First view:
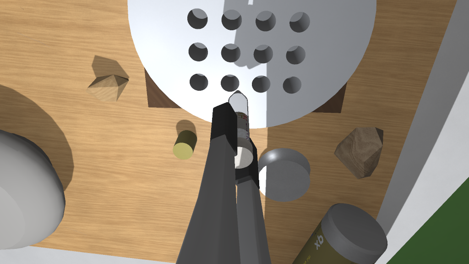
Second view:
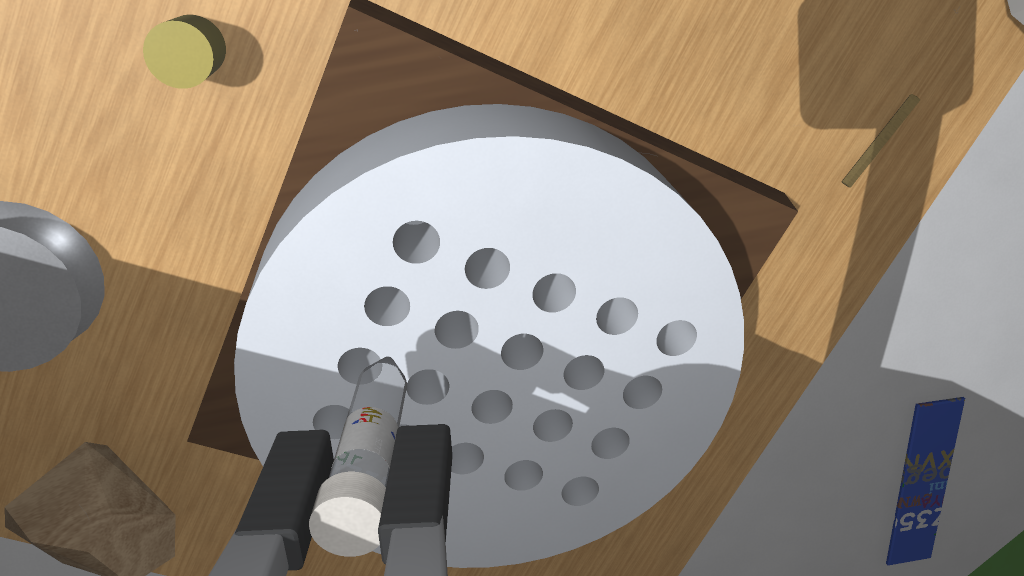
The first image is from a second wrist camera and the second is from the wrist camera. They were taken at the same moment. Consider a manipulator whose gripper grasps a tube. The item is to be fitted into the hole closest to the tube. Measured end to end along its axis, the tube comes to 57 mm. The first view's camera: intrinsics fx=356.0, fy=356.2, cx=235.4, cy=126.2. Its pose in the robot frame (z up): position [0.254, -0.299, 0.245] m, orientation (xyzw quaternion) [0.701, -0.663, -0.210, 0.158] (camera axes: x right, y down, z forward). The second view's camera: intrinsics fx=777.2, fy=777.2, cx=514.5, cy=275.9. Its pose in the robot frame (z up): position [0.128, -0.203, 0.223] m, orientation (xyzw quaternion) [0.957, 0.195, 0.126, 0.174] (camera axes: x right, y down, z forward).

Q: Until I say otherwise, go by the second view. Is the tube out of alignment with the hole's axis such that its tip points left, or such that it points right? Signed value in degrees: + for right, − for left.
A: +7
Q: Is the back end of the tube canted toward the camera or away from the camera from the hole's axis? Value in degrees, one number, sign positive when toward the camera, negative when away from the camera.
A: +2
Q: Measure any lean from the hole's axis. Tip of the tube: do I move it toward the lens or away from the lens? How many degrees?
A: Toward the lens, 2°
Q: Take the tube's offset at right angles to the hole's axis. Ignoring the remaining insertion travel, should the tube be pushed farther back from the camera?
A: No.
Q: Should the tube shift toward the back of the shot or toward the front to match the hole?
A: Toward the front
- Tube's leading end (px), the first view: [237, 92]
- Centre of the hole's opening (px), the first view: [230, 83]
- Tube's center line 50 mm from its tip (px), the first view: [238, 148]
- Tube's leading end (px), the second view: [388, 361]
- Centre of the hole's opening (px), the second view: [387, 306]
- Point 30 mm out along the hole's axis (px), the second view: [386, 371]
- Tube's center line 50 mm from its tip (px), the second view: [354, 500]
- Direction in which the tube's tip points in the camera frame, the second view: [-0.02, -0.41, 0.91]
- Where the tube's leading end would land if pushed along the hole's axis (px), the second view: [388, 324]
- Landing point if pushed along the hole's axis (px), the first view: [237, 80]
